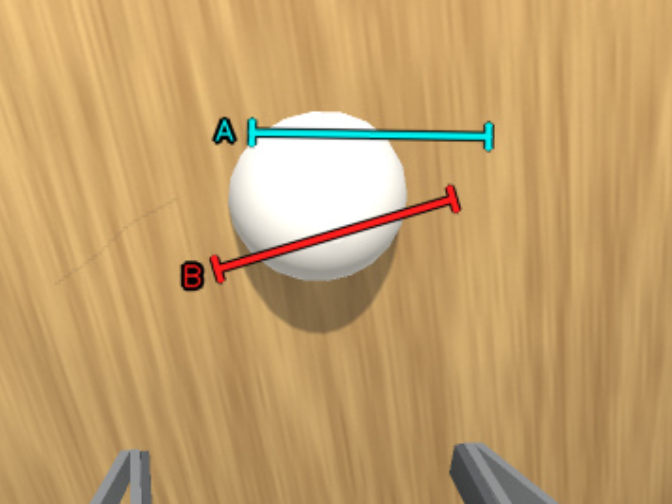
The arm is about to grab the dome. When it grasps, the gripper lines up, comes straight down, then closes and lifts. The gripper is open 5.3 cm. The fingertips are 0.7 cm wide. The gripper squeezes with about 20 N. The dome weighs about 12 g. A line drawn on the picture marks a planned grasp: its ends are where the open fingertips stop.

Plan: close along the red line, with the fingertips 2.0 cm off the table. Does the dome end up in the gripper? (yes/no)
no
